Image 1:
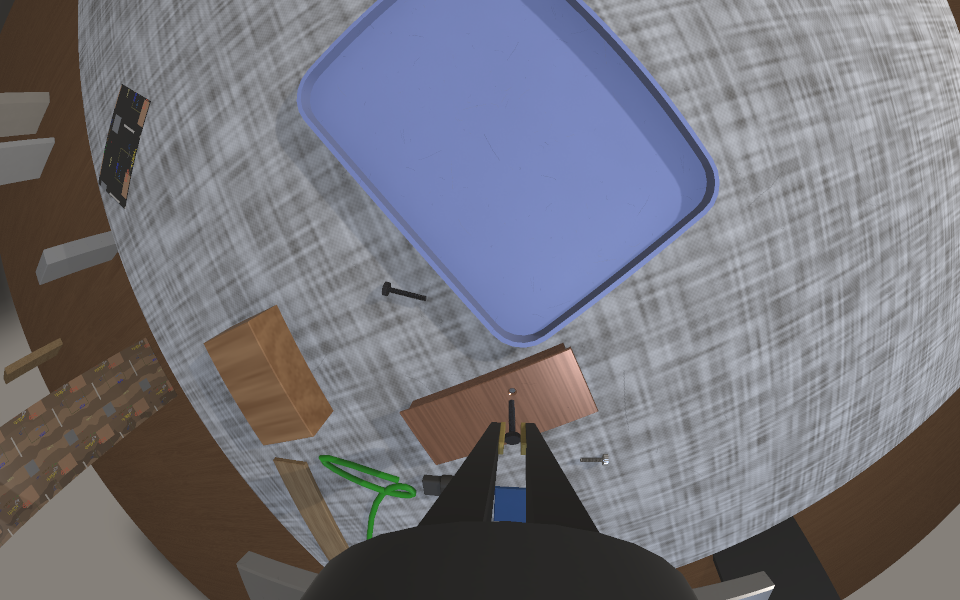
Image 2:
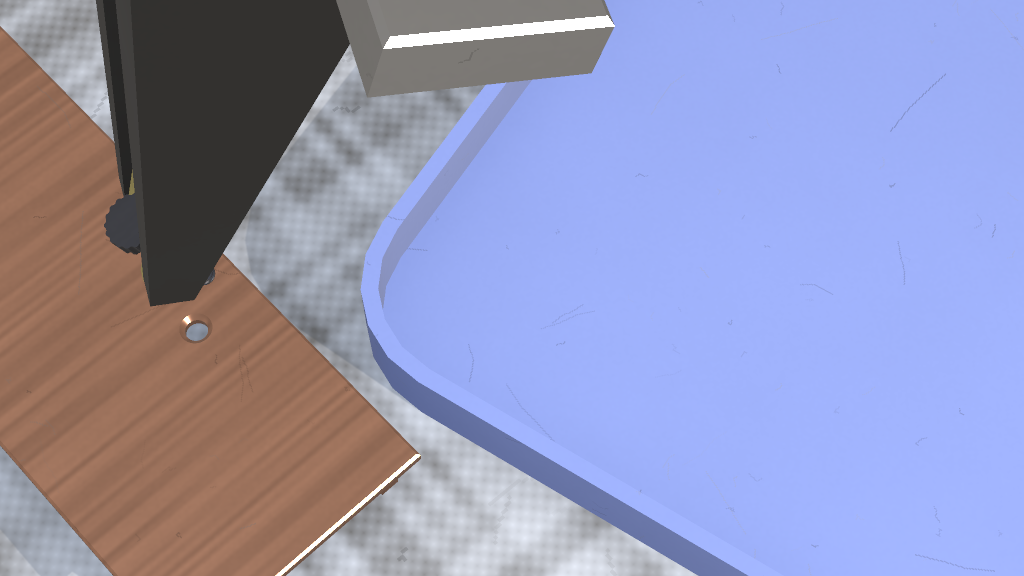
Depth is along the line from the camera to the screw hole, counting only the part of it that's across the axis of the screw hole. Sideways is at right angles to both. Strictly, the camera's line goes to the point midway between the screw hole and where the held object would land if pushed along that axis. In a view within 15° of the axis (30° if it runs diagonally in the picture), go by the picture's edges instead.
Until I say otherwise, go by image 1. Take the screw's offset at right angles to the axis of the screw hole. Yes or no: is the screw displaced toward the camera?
Yes
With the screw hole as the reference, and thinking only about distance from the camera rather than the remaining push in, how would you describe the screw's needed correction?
Further from the camera
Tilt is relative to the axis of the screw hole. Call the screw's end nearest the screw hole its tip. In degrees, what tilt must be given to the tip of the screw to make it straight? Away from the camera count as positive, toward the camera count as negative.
+16°
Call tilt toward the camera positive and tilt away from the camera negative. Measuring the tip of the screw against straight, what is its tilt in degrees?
+16°
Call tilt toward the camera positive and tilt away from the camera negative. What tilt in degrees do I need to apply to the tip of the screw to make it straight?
-16°
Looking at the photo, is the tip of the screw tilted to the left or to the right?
To the left.
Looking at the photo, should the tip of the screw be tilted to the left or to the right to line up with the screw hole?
To the right.
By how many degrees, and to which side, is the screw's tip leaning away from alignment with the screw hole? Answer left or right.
4 degrees, left
